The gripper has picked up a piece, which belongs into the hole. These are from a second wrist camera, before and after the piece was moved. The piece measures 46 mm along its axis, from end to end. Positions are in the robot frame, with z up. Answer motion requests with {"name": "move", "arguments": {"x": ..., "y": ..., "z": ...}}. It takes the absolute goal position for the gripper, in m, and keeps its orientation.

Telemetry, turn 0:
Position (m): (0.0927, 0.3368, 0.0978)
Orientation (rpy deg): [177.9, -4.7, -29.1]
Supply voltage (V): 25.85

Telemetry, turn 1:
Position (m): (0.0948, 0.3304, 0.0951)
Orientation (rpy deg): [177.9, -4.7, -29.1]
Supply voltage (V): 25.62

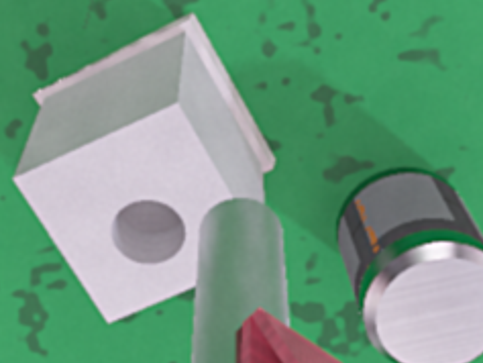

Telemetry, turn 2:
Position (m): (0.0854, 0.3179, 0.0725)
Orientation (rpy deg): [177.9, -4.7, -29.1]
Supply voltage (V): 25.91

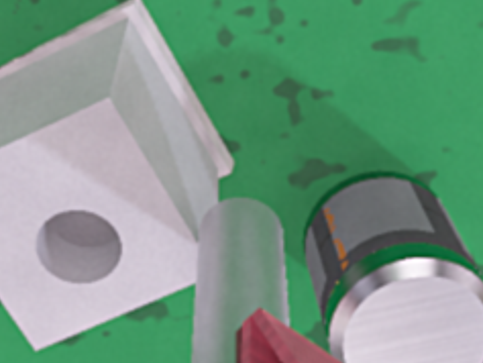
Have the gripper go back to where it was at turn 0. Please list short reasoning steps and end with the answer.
Now at (0.0854, 0.3179, 0.0725)
Move by (0.0073, 0.0189, 0.0253)
x: 0.0854 + 0.0073 = 0.0927
y: 0.3179 + 0.0189 = 0.3368
z: 0.0725 + 0.0253 = 0.0978
Answer: {"name": "move", "arguments": {"x": 0.0927, "y": 0.3368, "z": 0.0978}}

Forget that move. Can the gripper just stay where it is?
{"name": "move", "arguments": {"x": 0.0854, "y": 0.3179, "z": 0.0725}}
